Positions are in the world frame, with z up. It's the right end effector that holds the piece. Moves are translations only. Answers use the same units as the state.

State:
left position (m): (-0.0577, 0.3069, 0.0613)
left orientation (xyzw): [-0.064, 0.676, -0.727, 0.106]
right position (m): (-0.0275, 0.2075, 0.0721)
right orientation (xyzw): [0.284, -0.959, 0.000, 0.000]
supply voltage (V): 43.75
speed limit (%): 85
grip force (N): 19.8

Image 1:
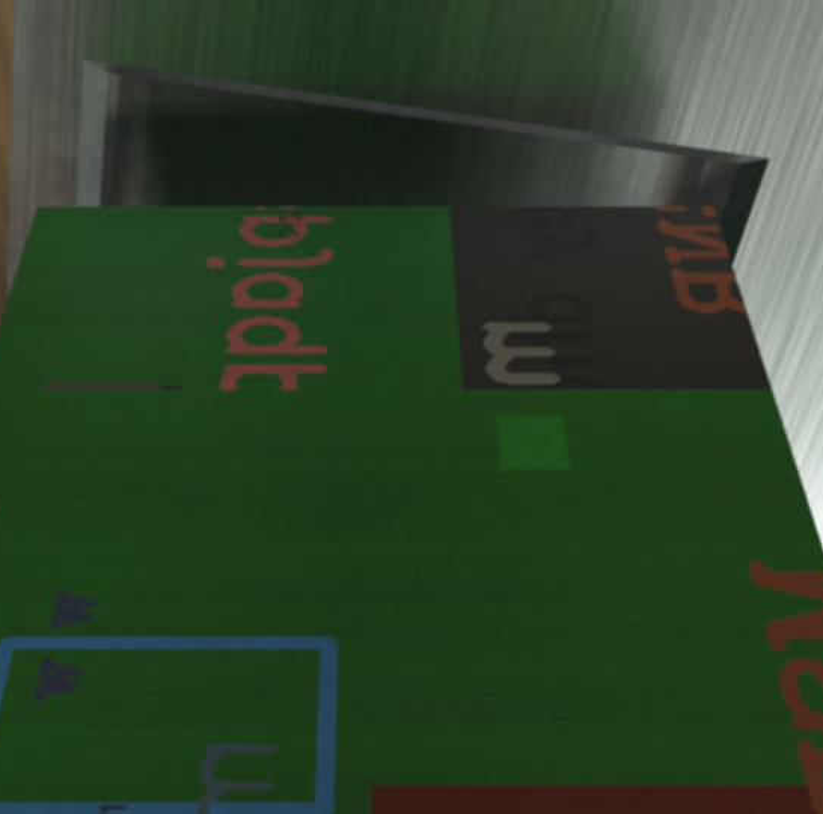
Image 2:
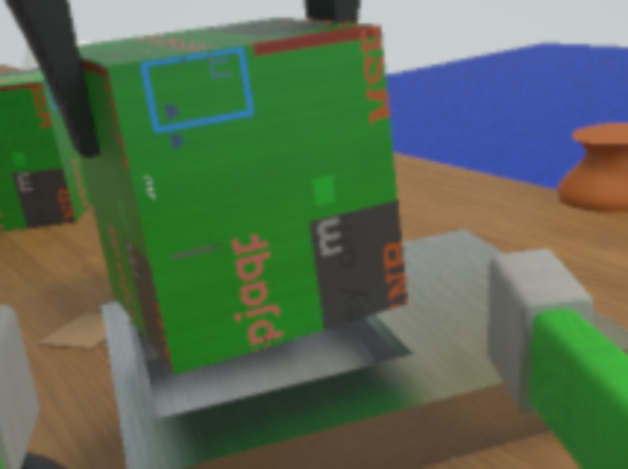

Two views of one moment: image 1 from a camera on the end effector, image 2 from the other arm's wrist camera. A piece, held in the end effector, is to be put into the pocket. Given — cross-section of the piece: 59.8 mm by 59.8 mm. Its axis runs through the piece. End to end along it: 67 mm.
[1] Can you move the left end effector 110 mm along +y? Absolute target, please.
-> (-0.0577, 0.4169, 0.0613)
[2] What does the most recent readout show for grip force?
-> 19.8 N
